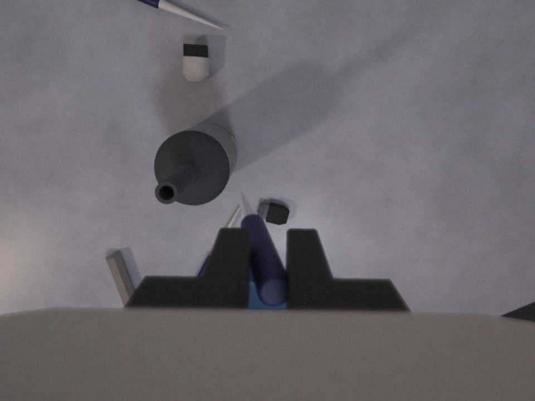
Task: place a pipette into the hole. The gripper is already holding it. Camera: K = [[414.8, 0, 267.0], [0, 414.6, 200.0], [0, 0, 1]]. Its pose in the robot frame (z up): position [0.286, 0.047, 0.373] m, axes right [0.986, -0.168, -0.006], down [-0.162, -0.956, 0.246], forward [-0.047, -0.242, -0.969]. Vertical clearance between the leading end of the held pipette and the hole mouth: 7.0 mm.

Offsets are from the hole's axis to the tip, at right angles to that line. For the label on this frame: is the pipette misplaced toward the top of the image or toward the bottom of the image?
Top
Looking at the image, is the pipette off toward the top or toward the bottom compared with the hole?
It's off toward the top of the image.
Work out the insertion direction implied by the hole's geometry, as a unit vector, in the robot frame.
[0.00, 0.00, -1.00]
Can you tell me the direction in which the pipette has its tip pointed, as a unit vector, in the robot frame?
[-0.14, 0.03, -0.99]
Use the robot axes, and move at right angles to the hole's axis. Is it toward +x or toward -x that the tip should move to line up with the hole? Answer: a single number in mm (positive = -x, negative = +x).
40
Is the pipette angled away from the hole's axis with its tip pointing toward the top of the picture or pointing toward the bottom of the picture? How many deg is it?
0°
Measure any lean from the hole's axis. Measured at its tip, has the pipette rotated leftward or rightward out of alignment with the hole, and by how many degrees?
Leftward, 8°
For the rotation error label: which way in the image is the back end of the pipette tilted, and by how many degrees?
Right, 8°
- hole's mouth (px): (166, 193)
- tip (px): (241, 192)
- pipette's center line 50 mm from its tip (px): (251, 221)
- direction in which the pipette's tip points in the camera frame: [-0.14, -0.25, 0.96]
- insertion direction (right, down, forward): [0.01, -0.25, 0.97]
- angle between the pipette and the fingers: 8°
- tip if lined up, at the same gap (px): (163, 196)
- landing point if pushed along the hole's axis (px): (242, 189)
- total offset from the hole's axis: 40 mm
